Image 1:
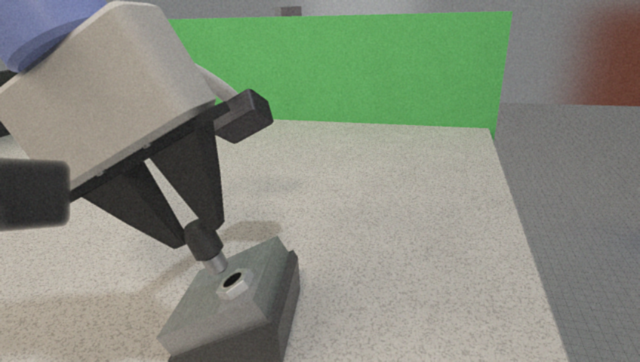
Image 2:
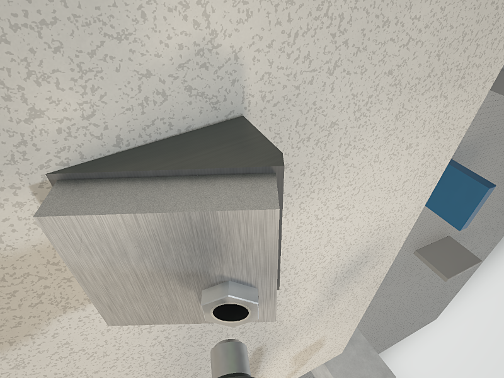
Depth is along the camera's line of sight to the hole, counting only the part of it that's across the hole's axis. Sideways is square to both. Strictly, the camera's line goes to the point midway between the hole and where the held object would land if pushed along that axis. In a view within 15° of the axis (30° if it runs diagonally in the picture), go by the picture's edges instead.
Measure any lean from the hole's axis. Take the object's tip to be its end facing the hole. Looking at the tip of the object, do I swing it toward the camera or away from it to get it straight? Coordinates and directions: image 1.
Toward
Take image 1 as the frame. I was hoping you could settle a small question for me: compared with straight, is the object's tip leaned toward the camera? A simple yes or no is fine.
No
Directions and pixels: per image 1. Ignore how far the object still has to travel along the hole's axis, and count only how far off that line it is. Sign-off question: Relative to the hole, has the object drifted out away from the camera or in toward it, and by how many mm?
In toward the camera, 1.8 mm
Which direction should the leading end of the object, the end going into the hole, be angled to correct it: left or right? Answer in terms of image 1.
right
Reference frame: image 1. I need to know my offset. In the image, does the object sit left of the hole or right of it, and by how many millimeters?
Left of it, 2.4 mm
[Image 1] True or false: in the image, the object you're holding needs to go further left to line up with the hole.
False
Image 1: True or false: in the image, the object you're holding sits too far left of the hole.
True
